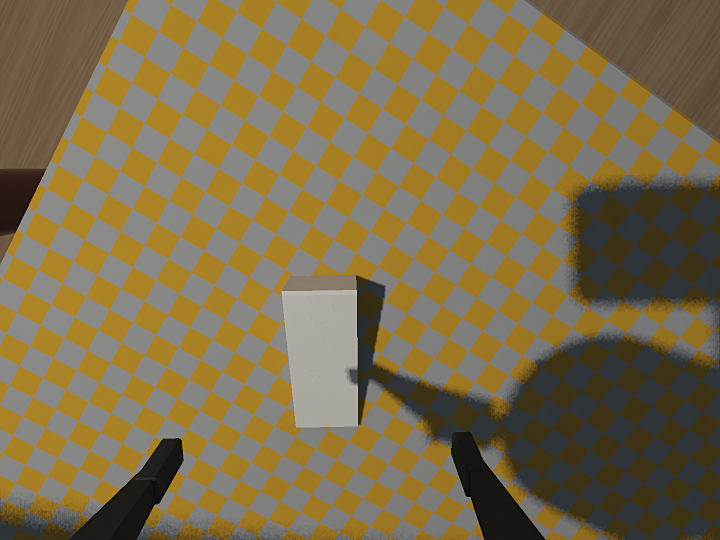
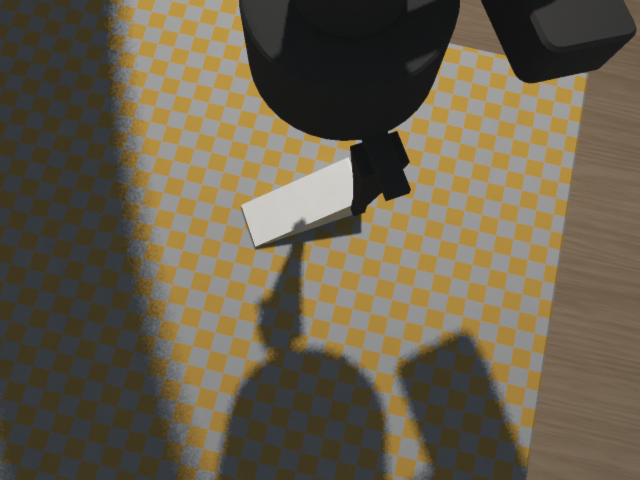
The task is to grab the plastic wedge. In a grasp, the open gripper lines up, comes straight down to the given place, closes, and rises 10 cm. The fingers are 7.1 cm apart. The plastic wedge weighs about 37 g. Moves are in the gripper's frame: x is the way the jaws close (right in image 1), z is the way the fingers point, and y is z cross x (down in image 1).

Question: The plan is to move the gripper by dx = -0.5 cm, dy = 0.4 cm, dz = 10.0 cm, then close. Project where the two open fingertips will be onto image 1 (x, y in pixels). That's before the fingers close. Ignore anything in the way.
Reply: [245, 334] and [395, 332]

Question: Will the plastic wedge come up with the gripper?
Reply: Yes

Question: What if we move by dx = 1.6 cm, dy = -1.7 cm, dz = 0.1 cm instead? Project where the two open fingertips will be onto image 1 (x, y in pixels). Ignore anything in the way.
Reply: [240, 388] and [514, 383]

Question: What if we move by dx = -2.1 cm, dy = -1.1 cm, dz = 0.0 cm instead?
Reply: [96, 413] and [371, 407]

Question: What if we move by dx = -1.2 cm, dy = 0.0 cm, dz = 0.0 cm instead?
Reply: [137, 450] and [406, 444]

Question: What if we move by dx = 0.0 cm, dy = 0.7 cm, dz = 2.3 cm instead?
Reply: [212, 425] and [436, 420]

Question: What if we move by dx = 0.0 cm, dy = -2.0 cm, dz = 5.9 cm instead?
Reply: [232, 311] and [420, 307]
